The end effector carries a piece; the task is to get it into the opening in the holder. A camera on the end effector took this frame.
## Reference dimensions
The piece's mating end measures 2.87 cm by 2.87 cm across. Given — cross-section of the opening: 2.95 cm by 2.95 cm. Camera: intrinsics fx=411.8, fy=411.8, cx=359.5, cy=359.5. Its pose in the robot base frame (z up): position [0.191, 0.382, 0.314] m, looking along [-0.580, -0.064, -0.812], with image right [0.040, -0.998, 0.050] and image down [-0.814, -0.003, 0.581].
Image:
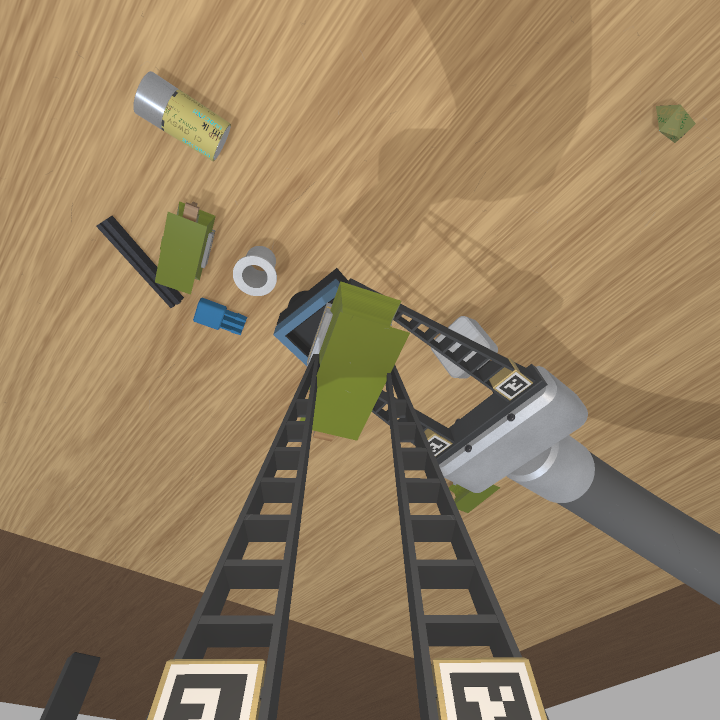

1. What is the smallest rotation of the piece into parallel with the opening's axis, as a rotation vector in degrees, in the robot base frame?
[-1, 1, 0]
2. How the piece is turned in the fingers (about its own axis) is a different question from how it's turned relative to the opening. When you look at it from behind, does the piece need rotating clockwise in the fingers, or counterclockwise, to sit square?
counterclockwise
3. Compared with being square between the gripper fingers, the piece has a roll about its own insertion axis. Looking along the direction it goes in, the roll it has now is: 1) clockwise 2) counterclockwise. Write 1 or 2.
1
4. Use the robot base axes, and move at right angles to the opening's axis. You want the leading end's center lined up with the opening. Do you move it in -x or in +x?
-x
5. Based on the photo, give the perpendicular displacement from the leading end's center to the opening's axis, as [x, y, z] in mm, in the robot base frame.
[-7.1, 8.1, 0.0]
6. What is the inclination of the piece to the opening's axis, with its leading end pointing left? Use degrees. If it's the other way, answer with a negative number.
1
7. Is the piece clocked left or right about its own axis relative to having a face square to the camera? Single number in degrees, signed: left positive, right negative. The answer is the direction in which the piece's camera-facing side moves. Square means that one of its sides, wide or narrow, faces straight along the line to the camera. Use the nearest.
-20
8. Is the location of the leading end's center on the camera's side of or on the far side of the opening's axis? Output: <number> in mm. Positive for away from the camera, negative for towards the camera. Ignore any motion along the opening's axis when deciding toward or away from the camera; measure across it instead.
-7.3
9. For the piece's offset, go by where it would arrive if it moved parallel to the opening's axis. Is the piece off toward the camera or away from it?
toward
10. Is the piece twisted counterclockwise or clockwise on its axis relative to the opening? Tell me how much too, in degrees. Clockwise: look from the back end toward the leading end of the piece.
Counterclockwise, 31 degrees
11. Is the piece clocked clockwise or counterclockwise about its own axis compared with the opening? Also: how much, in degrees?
Counterclockwise, 31 degrees
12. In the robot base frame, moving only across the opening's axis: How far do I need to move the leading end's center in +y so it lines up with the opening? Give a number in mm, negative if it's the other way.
8.1
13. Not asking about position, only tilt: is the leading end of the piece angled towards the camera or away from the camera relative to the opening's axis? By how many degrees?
Towards, 1 degree
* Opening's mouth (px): (331,339)
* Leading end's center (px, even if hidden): (348,338)
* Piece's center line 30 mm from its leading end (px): (349,379)
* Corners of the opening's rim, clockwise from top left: (286,335), (334,299), (375,343), (328,375)
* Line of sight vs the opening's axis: 30 degrees
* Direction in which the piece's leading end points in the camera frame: [-0.04, -0.56, 0.83]
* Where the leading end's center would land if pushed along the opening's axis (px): (348,326)
